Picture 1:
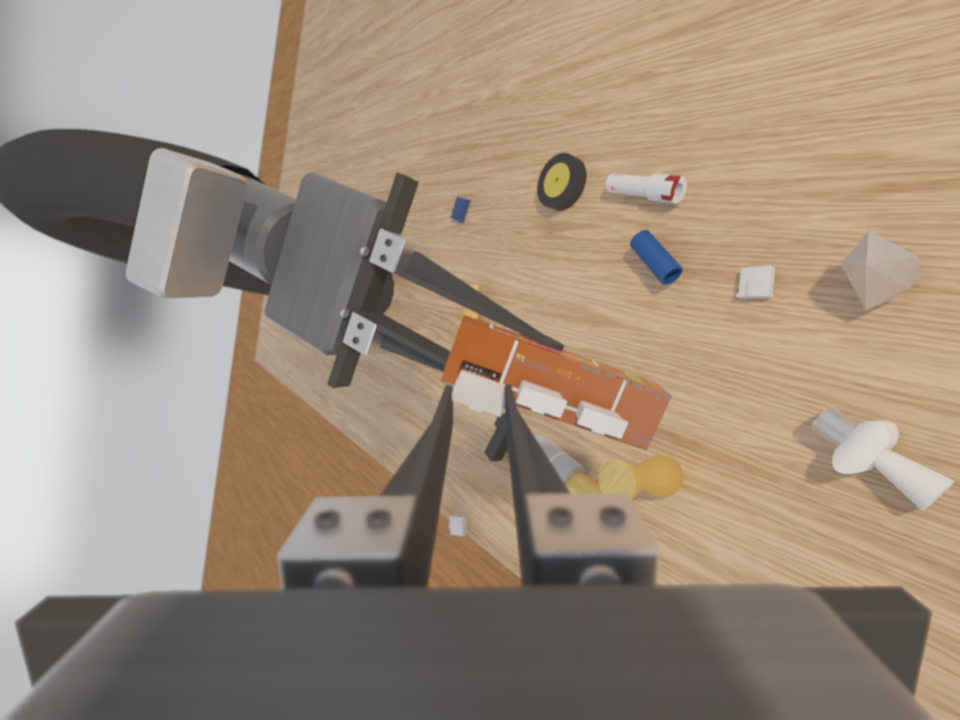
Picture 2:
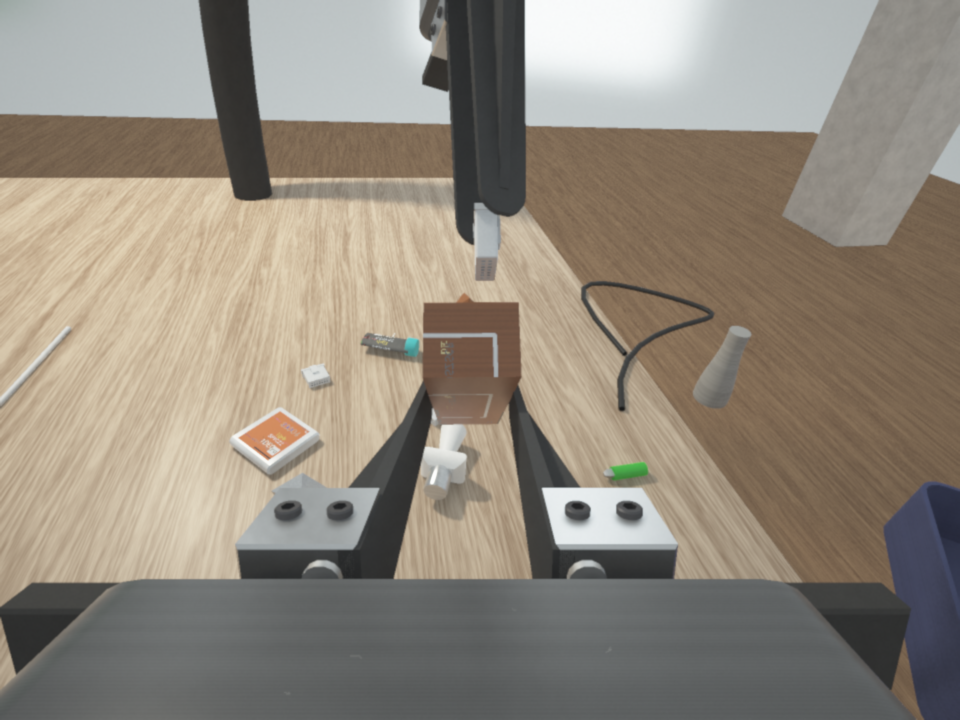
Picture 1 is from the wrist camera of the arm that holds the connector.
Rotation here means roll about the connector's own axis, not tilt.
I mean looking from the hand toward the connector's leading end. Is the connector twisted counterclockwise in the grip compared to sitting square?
no
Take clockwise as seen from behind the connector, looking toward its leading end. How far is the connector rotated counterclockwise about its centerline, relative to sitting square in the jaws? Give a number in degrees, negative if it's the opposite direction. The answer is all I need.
-21
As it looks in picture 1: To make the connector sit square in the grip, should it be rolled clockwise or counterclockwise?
counterclockwise
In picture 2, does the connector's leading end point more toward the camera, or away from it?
toward
